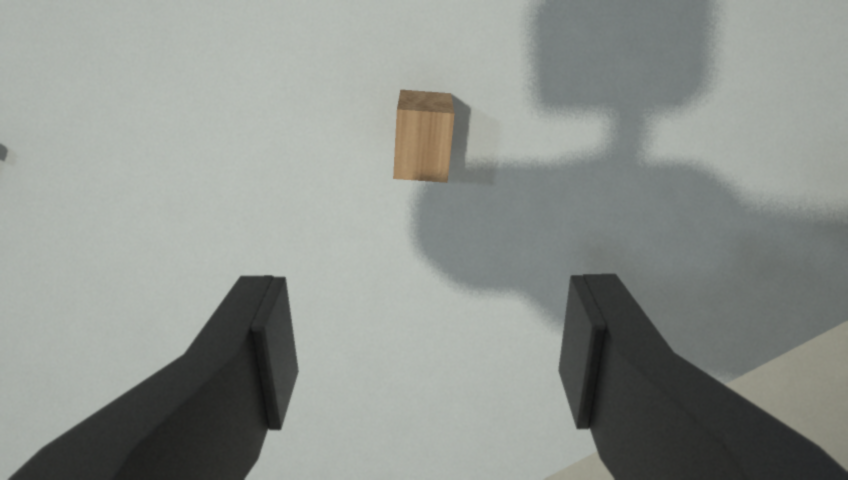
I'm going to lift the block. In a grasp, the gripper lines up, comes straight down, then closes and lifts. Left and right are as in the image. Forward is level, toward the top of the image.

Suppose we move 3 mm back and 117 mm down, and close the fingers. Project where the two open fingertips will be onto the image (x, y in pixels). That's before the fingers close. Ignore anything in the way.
(356, 151) and (496, 150)

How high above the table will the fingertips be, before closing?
36 mm

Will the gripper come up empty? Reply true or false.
true

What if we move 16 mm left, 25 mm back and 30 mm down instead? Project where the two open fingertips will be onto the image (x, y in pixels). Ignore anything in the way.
(265, 336) and (467, 335)

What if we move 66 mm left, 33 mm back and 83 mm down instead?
(165, 261) and (315, 261)
